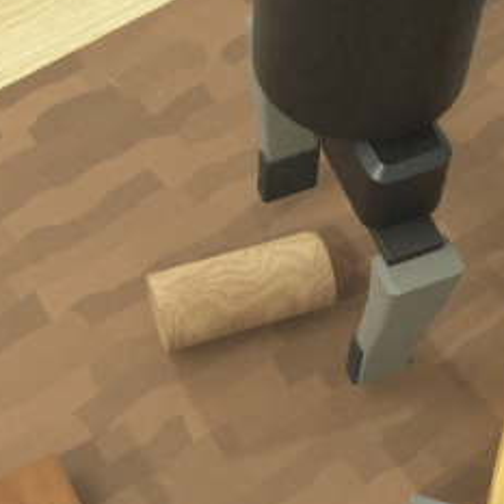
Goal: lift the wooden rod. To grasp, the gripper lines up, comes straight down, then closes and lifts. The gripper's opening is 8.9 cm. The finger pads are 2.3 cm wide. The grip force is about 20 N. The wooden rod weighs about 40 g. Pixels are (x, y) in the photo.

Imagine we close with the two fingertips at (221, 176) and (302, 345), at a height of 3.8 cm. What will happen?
The fingers miss it, and close on air.
